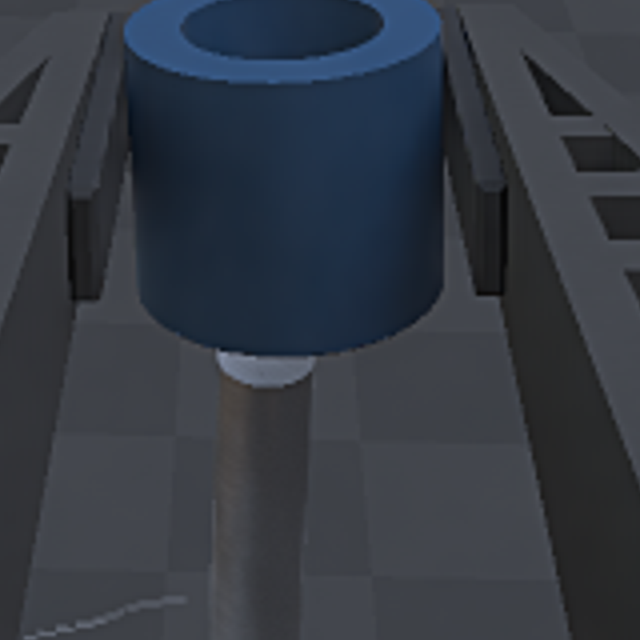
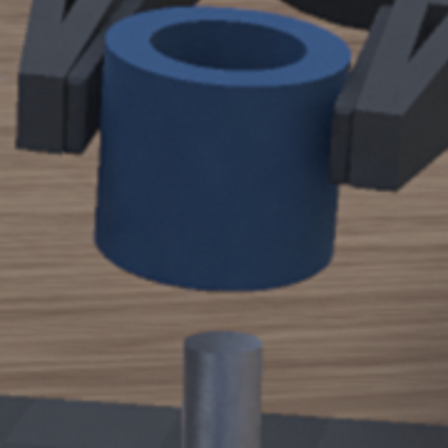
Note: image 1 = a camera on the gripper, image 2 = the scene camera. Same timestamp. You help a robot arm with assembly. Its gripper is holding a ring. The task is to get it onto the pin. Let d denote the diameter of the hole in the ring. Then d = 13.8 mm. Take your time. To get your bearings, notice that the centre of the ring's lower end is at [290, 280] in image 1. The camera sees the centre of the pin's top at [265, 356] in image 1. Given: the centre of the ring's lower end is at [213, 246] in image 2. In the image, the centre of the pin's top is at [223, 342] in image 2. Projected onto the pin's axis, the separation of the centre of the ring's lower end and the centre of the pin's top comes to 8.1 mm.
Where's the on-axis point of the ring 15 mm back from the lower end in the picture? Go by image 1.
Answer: [284, 78]

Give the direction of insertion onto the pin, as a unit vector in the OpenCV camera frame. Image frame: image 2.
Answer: [-0.03, 0.98, 0.19]

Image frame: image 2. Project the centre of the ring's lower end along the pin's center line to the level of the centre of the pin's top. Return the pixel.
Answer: [211, 333]

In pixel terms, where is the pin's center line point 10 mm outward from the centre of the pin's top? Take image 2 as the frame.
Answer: [225, 233]

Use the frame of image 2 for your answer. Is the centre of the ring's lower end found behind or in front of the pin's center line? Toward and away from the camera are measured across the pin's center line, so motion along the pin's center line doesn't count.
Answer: behind

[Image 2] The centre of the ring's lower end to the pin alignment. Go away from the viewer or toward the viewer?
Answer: toward

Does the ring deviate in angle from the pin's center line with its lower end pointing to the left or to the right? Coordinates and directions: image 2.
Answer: left

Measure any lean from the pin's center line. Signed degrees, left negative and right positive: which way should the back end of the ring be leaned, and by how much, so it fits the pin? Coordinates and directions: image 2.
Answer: -3°

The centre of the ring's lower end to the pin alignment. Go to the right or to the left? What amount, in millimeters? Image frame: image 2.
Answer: right, 1 mm

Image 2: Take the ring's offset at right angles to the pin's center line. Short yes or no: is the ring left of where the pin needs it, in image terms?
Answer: Yes

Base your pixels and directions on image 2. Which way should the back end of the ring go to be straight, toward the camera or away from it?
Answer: Away from the camera, by 7°.

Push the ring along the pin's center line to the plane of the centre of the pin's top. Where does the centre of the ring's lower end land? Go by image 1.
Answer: [286, 377]

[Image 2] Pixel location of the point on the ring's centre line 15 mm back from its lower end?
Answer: [225, 87]

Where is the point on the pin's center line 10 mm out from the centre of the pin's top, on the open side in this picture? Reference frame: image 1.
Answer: [270, 236]
